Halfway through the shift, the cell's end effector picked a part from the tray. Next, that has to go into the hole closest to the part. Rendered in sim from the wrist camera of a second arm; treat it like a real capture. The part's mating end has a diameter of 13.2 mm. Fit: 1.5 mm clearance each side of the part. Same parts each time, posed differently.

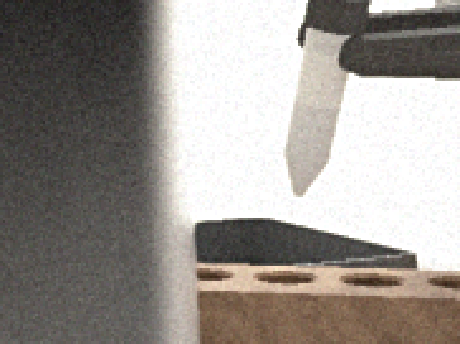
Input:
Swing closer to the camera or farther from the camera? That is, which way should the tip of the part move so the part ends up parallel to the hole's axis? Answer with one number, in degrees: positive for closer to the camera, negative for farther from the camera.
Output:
16
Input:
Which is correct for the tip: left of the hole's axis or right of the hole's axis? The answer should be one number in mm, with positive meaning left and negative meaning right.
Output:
-4
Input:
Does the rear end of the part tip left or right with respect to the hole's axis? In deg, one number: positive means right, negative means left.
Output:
12
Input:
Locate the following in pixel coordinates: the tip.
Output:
(297, 195)
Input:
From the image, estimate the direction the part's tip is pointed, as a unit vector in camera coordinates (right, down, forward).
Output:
[-0.11, 0.94, 0.33]
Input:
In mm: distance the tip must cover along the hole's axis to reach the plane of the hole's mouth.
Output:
23 mm

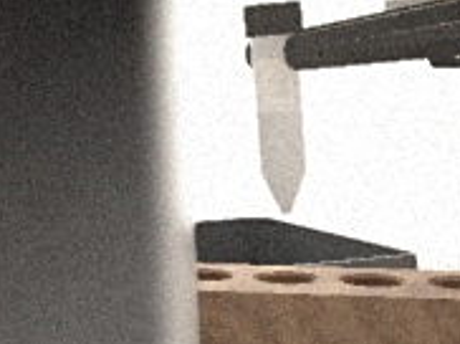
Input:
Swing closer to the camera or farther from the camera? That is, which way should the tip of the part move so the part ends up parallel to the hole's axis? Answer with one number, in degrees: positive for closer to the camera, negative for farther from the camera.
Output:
1
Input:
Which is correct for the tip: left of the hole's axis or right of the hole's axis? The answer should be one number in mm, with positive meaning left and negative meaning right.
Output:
0
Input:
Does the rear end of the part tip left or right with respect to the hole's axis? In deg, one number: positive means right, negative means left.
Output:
-3
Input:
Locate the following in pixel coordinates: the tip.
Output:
(286, 213)
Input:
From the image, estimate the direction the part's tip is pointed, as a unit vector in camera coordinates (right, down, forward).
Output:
[0.07, 1.00, 0.02]
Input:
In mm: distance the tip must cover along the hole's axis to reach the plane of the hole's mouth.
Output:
18 mm

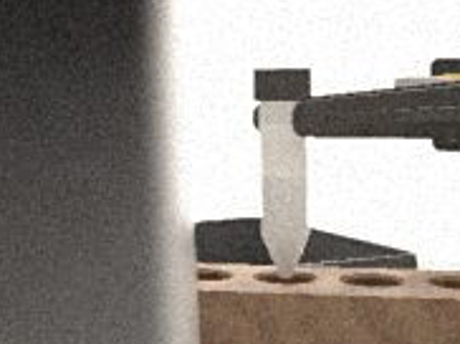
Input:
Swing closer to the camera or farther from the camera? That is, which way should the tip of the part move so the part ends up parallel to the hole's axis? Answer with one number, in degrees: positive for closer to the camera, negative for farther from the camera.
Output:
0
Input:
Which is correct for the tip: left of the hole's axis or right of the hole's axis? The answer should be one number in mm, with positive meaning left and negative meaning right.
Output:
0
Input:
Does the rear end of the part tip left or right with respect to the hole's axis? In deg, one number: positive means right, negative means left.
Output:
0
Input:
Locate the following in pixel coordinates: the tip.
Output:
(285, 276)
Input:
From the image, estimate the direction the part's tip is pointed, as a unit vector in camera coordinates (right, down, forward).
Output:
[0.02, 1.00, 0.02]
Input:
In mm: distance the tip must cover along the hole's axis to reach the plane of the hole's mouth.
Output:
0 mm
